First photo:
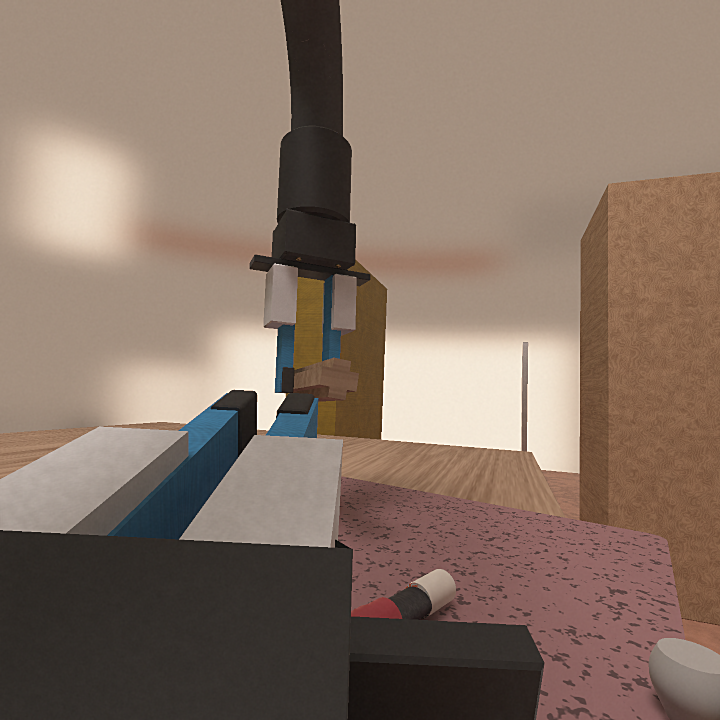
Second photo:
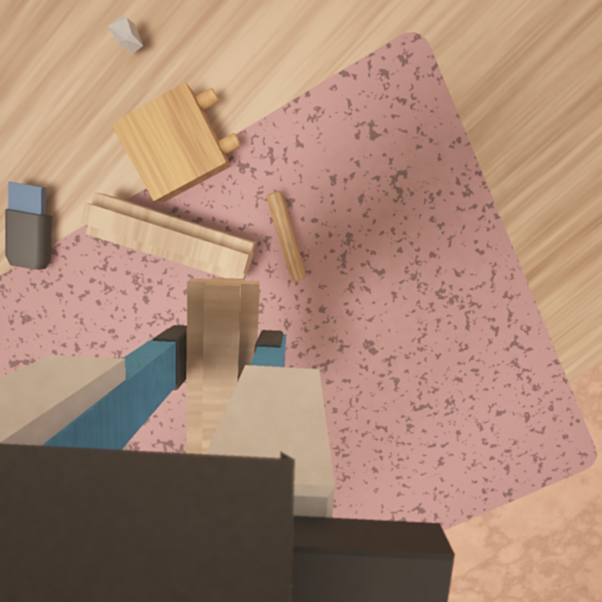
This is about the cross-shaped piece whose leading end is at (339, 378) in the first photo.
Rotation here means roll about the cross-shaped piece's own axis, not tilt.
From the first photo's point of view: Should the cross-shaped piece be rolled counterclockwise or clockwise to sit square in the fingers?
Counterclockwise
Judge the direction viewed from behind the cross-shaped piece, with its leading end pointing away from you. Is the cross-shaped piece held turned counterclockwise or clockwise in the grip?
Counterclockwise
